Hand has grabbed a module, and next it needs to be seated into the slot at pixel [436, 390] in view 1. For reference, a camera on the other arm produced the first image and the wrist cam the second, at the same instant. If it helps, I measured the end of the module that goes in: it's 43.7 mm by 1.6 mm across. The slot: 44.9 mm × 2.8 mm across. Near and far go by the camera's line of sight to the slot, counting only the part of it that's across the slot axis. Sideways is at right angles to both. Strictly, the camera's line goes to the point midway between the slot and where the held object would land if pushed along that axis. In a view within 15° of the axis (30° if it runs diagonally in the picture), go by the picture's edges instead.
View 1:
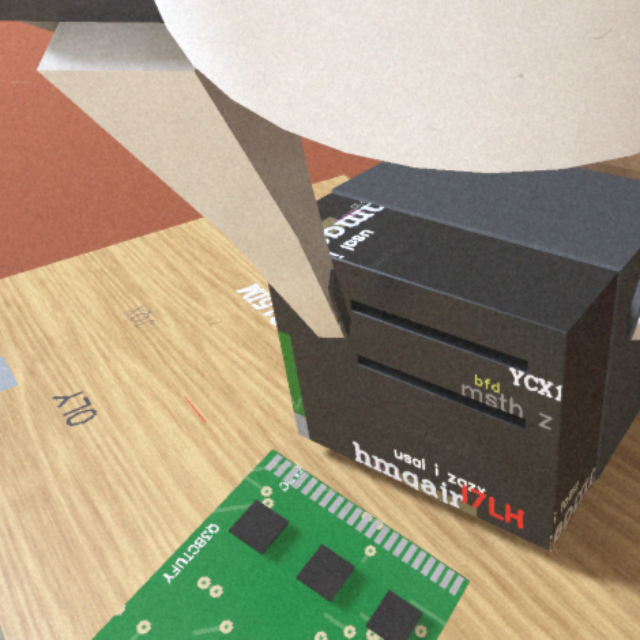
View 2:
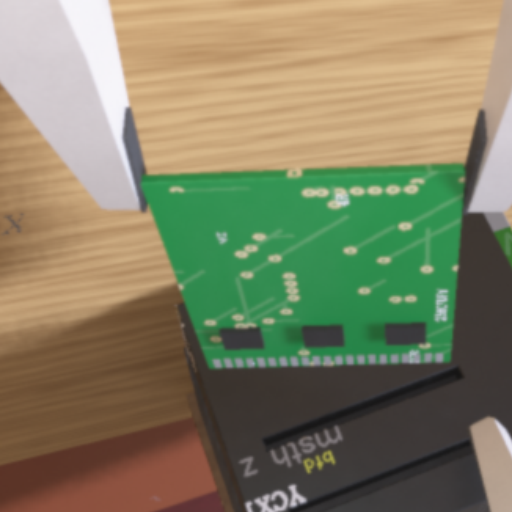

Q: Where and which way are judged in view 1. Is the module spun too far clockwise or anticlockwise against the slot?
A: clockwise
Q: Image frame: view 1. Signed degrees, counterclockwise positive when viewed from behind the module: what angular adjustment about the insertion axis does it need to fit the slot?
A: +21
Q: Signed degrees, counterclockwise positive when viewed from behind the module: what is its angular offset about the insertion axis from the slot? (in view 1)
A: -21
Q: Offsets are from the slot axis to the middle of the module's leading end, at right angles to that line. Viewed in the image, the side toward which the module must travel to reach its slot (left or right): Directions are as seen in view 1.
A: Left
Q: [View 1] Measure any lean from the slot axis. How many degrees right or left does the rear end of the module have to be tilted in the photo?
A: 5° left.
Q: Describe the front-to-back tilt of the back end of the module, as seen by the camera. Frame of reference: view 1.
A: Leaning away from the camera
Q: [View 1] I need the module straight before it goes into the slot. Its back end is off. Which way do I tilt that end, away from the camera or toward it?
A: Toward the camera.
